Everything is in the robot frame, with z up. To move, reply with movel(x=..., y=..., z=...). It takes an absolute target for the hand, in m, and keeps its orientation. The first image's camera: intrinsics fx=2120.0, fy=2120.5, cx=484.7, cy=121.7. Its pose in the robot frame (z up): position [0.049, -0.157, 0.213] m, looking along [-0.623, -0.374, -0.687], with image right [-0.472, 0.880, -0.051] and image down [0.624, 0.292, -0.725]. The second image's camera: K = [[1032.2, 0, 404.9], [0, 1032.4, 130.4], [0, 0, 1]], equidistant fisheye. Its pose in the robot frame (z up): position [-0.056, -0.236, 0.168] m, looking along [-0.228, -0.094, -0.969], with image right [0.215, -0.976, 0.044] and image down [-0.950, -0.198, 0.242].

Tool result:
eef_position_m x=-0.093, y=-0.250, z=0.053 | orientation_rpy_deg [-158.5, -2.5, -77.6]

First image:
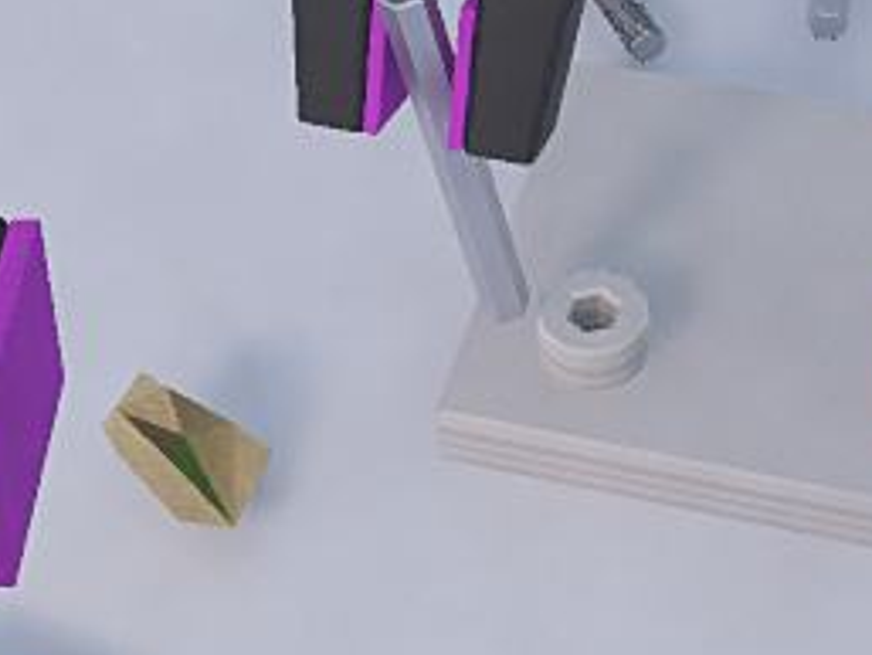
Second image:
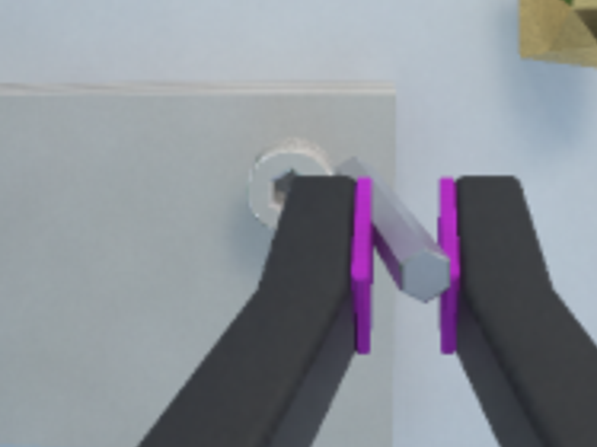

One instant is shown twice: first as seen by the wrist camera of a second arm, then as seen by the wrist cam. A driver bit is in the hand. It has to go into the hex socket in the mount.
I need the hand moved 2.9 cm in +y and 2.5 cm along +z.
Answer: movel(x=-0.093, y=-0.221, z=0.078)

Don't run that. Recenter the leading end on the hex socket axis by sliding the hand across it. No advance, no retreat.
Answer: movel(x=-0.098, y=-0.241, z=0.053)

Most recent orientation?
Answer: [-158.5, -2.5, -77.6]
